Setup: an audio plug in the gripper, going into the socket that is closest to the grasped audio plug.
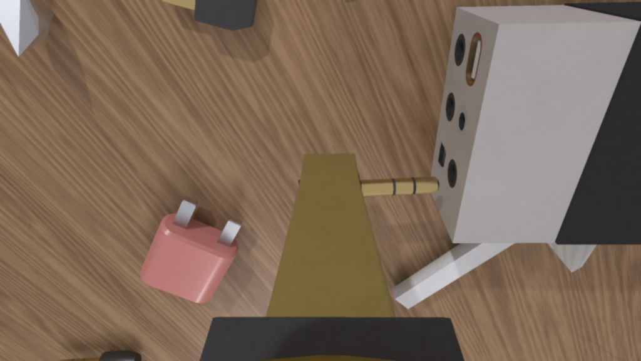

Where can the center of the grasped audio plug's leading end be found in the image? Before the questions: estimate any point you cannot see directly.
x=437, y=184
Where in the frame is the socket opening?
x=452, y=173
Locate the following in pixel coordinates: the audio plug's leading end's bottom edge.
x=437, y=190
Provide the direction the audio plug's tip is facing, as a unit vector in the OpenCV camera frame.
[1.00, -0.05, 0.05]
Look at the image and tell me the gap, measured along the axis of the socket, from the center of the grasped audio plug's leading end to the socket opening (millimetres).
5.1
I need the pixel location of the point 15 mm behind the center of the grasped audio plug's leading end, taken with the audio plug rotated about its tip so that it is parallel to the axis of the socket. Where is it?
x=397, y=184
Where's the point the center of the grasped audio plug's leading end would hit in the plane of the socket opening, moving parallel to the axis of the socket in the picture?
x=450, y=184
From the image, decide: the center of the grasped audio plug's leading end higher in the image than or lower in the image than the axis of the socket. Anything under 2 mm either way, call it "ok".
lower
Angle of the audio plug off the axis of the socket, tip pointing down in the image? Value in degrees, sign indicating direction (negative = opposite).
-2.3
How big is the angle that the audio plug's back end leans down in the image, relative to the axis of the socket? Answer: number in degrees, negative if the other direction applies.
2.3
